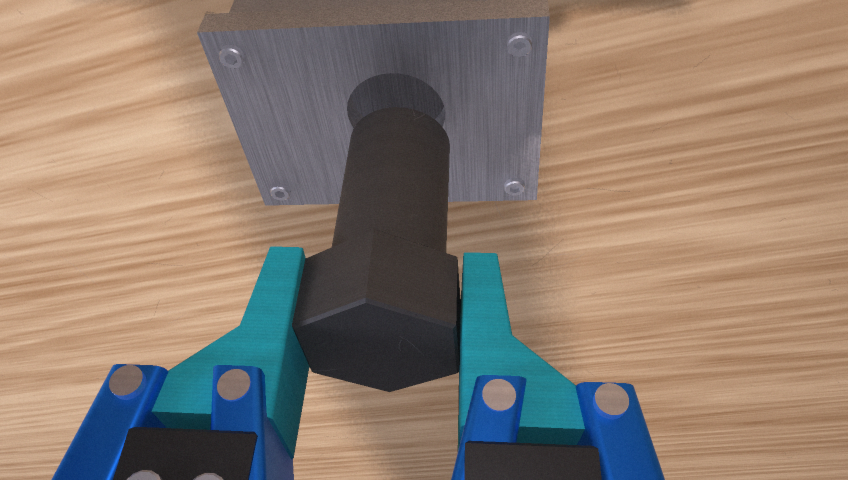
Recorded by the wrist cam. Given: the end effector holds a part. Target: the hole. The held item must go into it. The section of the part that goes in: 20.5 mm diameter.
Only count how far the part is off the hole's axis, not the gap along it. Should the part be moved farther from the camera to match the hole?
Yes
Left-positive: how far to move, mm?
1.6 mm
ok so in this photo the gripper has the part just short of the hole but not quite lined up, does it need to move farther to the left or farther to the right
farther to the left
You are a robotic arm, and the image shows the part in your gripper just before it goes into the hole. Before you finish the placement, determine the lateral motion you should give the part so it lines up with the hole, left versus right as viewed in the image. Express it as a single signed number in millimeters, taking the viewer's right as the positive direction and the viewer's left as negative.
-1.6 mm
